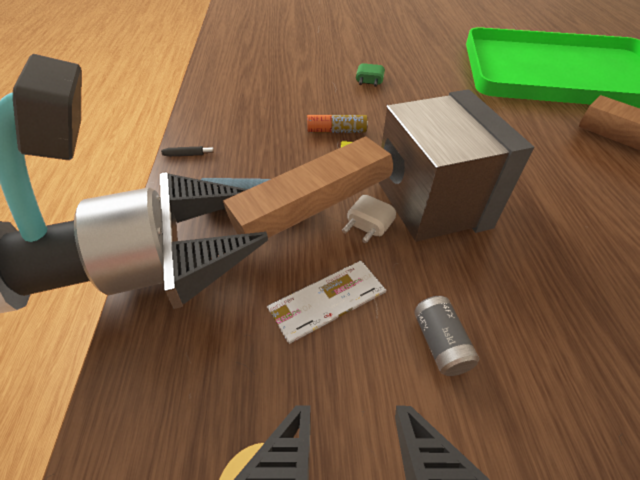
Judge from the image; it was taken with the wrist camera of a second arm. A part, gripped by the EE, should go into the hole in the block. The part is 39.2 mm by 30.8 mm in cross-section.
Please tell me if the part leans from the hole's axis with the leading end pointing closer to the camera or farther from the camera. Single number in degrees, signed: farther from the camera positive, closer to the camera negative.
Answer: 9.3

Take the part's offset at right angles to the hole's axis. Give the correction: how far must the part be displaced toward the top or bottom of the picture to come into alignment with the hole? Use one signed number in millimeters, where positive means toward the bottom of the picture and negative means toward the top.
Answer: +5.4 mm

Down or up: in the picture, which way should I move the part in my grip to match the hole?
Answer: down

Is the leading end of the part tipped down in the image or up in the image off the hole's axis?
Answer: Up

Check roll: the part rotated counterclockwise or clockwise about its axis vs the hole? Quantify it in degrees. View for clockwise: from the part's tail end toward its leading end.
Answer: Counterclockwise, 2.8 deg
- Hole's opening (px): (393, 160)
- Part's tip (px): (377, 156)
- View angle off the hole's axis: 65.7 deg
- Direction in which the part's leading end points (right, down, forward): [0.84, -0.45, 0.31]
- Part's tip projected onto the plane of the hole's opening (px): (392, 153)
